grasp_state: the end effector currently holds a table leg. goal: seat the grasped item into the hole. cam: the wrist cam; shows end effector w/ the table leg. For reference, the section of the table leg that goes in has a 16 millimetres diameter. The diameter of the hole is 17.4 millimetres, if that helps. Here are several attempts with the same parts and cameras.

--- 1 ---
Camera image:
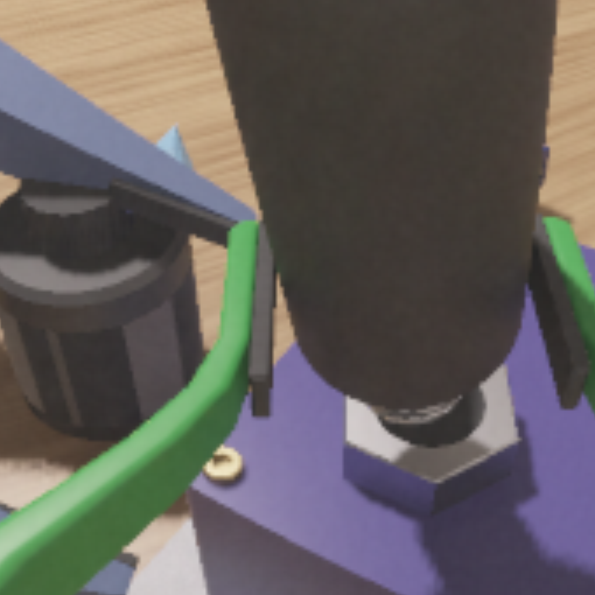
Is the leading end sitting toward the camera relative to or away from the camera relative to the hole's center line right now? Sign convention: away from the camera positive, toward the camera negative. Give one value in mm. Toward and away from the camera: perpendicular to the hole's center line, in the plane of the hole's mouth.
-6.6
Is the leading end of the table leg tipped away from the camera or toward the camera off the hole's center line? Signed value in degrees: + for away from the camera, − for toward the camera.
18
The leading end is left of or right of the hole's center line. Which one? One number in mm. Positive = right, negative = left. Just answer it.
-3.1
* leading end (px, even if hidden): (411, 374)
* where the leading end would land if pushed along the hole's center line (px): (404, 434)
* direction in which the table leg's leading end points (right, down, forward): [0.12, 0.68, 0.72]
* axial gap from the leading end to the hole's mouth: 13.8 mm

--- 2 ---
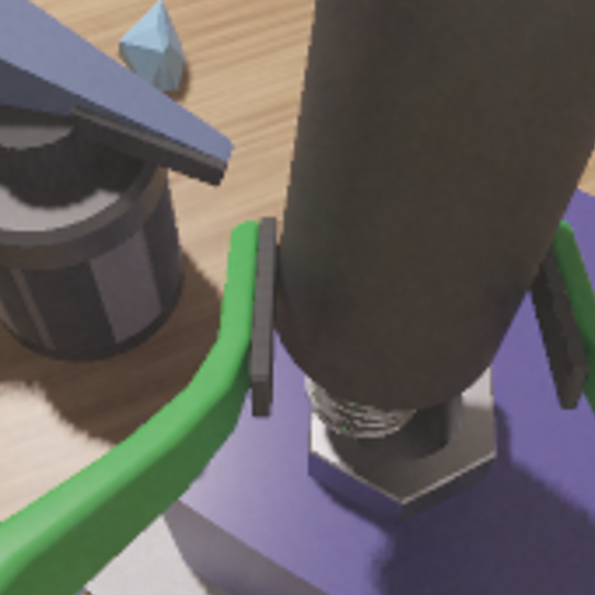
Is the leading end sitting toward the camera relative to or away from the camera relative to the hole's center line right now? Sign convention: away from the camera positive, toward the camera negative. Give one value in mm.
-1.3
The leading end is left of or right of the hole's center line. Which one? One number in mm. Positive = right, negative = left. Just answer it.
-5.9
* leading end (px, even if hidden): (361, 389)
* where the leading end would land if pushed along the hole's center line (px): (360, 407)
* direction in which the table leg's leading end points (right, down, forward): [-0.10, 0.73, 0.67]
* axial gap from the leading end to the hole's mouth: 5.7 mm

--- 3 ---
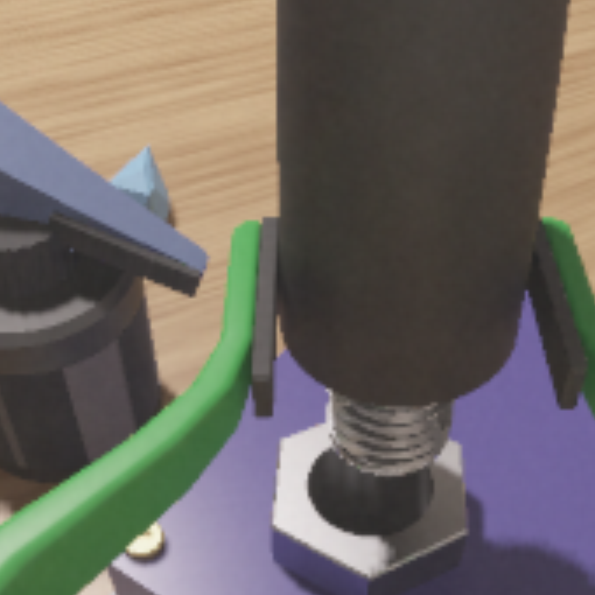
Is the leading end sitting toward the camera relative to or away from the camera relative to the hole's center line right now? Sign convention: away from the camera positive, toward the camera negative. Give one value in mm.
1.8
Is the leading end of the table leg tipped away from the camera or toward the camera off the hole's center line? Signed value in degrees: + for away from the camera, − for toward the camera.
0
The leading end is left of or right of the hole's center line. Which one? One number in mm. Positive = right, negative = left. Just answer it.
1.7
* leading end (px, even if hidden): (388, 431)
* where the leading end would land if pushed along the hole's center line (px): (383, 475)
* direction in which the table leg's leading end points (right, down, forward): [0.00, 0.87, 0.48]
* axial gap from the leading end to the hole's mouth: 10.2 mm

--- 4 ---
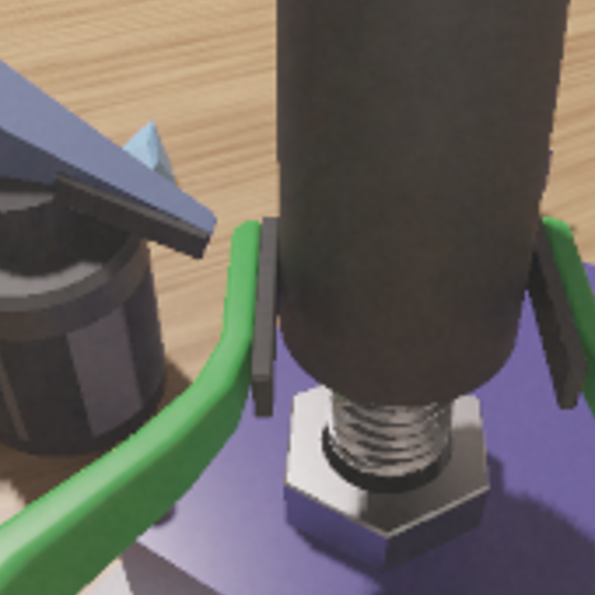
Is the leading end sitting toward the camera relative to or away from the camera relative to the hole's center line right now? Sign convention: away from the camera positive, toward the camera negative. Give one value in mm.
0.0
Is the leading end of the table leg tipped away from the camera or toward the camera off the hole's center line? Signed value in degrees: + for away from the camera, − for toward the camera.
0
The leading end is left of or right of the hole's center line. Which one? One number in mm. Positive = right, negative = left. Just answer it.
0.0
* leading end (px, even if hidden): (388, 431)
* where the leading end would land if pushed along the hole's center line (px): (387, 440)
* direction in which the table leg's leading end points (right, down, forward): [0.00, 0.87, 0.48]
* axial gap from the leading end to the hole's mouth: 2.0 mm

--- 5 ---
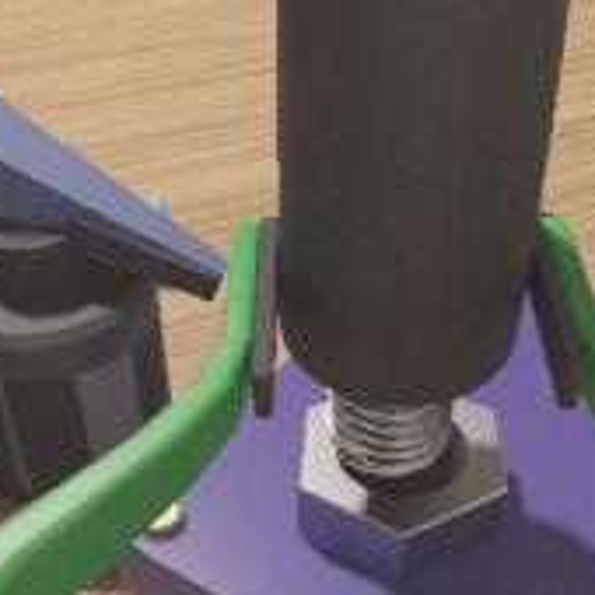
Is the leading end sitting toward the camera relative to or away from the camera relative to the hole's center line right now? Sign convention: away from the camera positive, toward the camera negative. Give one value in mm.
1.6
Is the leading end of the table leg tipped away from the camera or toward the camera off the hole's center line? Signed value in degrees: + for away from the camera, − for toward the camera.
8
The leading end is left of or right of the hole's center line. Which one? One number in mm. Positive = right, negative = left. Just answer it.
-2.0
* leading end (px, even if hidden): (388, 431)
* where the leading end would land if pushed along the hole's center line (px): (387, 438)
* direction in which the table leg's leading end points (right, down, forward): [0.00, 0.87, 0.48]
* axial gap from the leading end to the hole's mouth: 1.4 mm

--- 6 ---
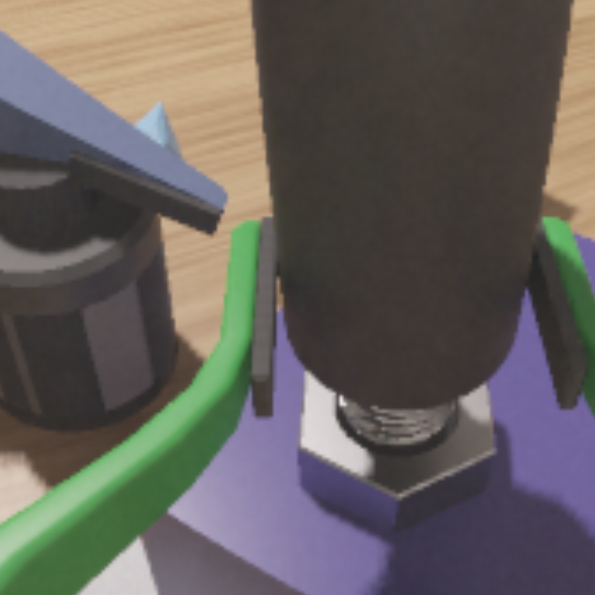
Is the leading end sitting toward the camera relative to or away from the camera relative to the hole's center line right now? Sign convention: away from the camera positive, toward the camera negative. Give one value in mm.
0.0
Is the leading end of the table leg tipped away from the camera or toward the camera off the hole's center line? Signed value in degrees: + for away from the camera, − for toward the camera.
11
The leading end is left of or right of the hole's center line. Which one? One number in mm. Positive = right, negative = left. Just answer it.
-0.1
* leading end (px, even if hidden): (397, 396)
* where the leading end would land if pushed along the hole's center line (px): (396, 405)
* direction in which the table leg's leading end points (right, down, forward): [0.05, 0.76, 0.64]
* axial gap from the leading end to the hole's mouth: 2.0 mm

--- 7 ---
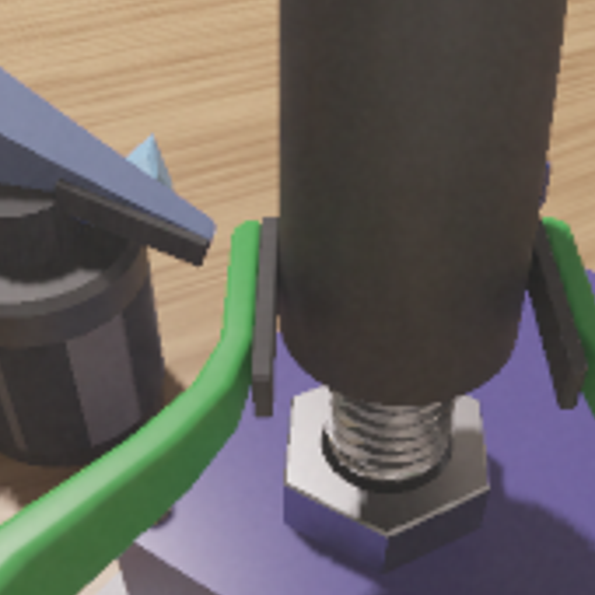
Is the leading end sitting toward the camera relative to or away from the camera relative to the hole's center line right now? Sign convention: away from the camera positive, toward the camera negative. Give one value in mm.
-0.5
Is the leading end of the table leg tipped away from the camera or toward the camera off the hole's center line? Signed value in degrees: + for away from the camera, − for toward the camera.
0
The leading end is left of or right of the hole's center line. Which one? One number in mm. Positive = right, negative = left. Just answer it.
0.1
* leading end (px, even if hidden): (388, 436)
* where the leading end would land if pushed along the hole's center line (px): (387, 443)
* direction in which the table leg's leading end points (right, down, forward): [0.00, 0.89, 0.46]
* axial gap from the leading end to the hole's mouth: 1.7 mm

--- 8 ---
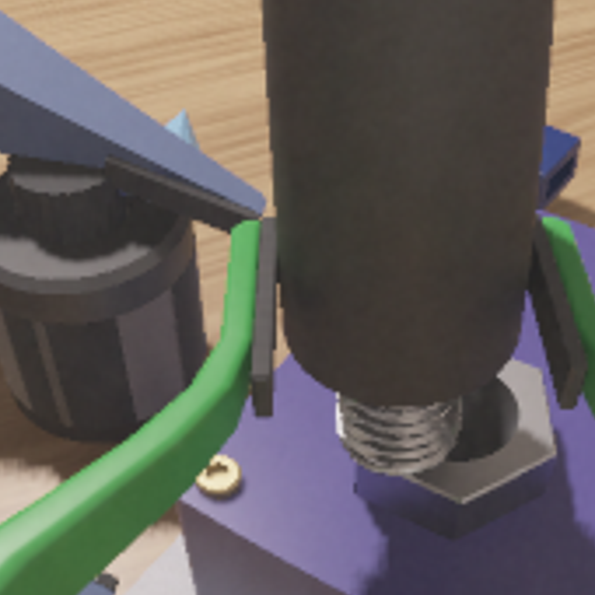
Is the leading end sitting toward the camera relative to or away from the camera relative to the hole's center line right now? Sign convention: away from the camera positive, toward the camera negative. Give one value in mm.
-5.1
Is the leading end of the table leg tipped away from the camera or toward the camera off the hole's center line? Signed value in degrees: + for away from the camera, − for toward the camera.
1
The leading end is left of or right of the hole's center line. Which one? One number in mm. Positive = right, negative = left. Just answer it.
-7.1
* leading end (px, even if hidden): (398, 430)
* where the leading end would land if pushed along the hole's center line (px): (397, 432)
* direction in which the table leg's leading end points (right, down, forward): [0.04, 0.87, 0.48]
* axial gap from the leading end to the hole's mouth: 0.5 mm
